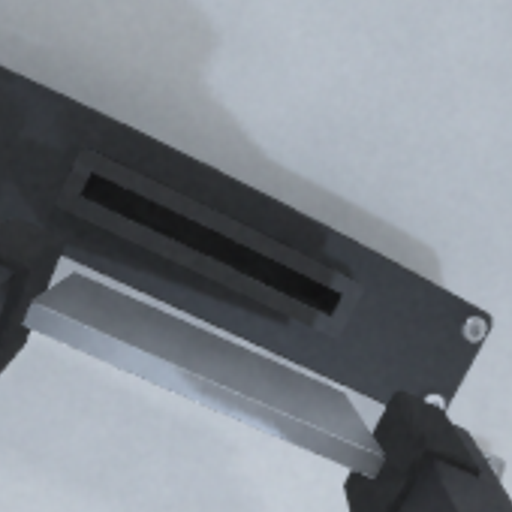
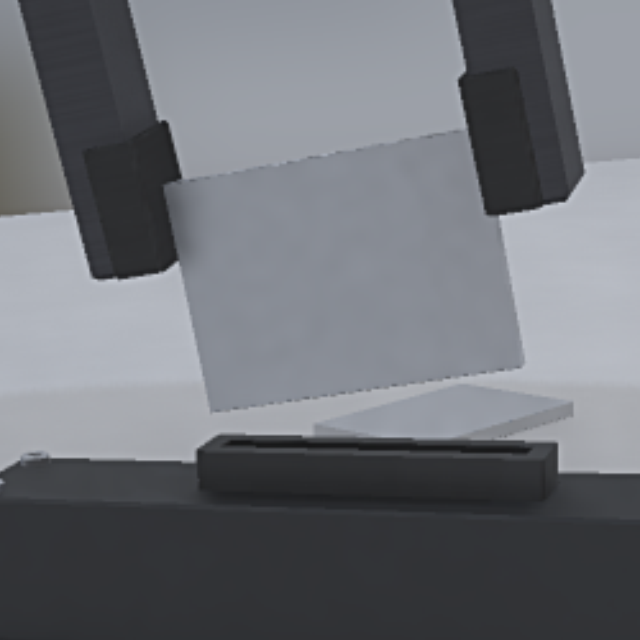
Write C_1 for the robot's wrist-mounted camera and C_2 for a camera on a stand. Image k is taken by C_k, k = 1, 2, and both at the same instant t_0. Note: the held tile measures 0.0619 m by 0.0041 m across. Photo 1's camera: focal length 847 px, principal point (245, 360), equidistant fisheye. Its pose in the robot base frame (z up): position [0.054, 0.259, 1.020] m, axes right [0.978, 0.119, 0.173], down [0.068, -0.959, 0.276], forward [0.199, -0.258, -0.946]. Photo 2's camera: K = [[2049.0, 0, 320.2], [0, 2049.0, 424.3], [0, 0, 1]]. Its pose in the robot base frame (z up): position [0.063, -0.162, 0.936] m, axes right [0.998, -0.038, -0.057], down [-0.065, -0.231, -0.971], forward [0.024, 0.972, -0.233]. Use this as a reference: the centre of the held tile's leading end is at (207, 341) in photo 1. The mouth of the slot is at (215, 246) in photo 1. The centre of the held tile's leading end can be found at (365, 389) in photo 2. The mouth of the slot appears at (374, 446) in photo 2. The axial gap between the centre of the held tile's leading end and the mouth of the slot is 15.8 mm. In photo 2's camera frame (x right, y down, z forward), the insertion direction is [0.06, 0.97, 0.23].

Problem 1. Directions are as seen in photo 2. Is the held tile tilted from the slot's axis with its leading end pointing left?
no
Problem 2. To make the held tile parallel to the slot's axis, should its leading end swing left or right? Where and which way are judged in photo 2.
left
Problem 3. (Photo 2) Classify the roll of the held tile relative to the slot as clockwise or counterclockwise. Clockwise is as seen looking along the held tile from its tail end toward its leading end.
counterclockwise
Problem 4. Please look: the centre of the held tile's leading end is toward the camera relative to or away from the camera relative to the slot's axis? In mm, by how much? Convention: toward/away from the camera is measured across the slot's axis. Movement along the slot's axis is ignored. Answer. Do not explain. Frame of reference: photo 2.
toward, 17.9 mm
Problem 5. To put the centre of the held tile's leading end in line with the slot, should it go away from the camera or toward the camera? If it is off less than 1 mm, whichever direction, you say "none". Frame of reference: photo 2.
away
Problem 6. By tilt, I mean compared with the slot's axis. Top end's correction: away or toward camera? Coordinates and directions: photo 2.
toward
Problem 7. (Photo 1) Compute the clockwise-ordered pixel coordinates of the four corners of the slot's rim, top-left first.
(91, 172), (342, 295), (331, 316), (80, 196)
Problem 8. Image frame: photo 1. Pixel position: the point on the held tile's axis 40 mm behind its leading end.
(207, 386)
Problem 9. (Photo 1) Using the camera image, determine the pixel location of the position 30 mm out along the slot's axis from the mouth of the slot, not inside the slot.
(237, 269)
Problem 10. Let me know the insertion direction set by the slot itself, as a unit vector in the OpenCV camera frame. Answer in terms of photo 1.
[-0.17, -0.28, 0.95]
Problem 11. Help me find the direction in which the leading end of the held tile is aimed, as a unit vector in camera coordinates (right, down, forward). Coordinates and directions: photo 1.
[-0.05, -0.20, 0.98]
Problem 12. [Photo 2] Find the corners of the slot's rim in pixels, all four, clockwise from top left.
(220, 446), (230, 439), (532, 446), (526, 453)
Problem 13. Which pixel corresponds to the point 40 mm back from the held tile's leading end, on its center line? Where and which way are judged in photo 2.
(324, 180)
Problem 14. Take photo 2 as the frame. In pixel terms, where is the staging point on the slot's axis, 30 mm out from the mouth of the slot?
(366, 298)
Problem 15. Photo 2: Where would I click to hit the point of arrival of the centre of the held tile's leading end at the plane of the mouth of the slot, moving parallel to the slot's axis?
(369, 469)
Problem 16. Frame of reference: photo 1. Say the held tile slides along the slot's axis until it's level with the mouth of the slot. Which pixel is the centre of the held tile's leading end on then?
(198, 323)
